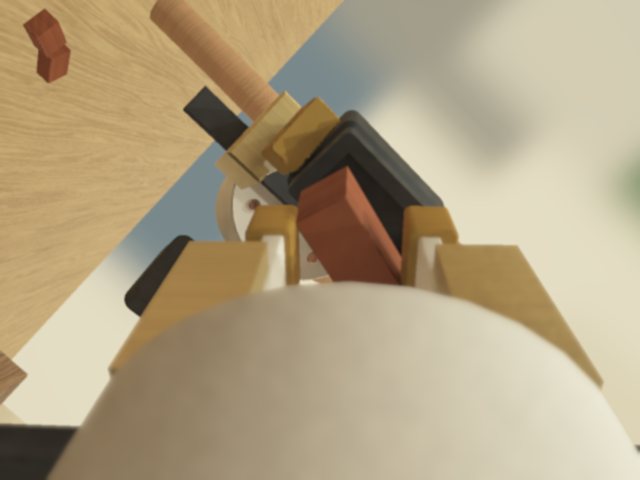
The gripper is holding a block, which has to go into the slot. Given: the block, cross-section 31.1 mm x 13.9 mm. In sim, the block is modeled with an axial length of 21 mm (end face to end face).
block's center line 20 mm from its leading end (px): [353, 260]
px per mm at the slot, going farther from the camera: 3.2
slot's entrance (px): [368, 212]
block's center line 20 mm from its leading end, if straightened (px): [350, 260]
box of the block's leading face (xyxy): [303, 167, 400, 277]
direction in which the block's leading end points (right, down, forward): [0.06, -0.44, 0.90]
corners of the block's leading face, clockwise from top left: [303, 191], [346, 167], [400, 258], [359, 277]
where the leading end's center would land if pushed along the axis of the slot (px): [354, 210]
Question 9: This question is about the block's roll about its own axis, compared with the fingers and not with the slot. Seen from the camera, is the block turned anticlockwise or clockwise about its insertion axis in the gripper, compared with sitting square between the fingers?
Anticlockwise
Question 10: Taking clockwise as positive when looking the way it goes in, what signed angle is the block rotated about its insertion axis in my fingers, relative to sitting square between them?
-30°
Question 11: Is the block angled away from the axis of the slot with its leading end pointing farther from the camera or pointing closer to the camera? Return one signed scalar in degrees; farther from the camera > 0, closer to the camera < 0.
0
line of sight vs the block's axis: 24°
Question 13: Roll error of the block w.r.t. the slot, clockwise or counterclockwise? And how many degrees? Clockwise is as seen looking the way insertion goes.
clockwise, 15°
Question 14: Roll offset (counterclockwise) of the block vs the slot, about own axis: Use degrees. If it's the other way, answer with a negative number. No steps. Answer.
-15
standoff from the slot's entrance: 10.7 mm
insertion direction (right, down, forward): [0.09, -0.43, 0.90]
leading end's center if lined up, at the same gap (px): [368, 227]
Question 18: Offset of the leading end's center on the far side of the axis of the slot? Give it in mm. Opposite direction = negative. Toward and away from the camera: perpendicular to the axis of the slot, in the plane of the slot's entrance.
-0.5
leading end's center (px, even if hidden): [353, 225]
